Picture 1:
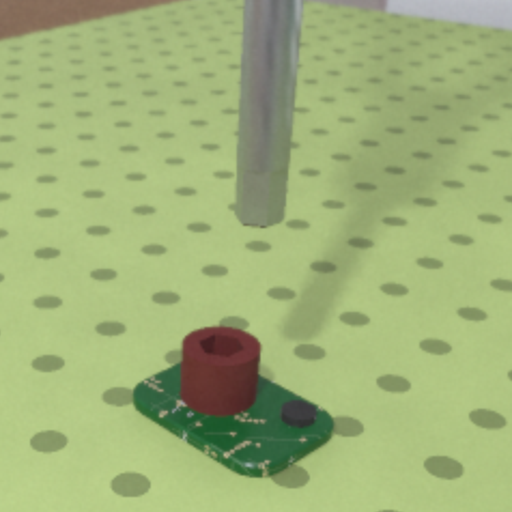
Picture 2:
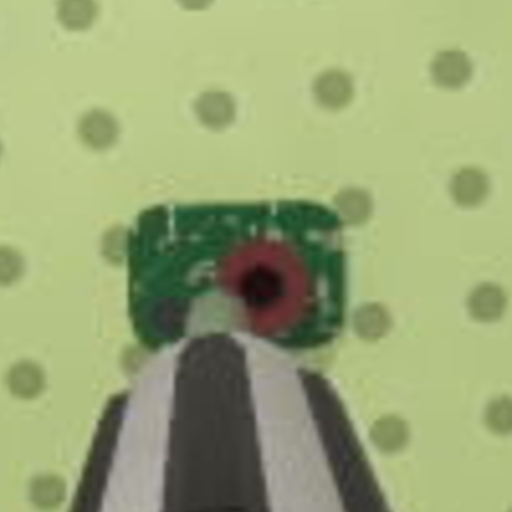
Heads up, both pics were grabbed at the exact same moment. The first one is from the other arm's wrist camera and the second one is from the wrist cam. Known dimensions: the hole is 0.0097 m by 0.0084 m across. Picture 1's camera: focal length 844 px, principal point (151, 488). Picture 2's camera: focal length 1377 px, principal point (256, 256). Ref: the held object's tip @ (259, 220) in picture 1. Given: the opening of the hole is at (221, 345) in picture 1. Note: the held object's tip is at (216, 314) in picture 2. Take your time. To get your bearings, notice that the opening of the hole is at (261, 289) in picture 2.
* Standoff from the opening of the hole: 28.8 mm
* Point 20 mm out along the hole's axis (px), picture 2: (262, 306)
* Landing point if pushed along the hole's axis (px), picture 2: (220, 289)
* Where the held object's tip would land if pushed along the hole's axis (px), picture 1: (246, 359)
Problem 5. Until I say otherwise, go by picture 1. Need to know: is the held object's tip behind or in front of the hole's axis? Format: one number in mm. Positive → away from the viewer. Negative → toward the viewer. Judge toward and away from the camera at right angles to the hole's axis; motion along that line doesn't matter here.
-5.0
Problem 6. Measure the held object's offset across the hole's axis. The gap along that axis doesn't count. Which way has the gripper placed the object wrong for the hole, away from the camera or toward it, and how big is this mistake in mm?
Toward the camera, 5.0 mm.
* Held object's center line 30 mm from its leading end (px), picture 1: (271, 34)
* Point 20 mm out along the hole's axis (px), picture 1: (227, 253)
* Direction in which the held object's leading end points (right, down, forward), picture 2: [-0.04, -0.12, 0.99]
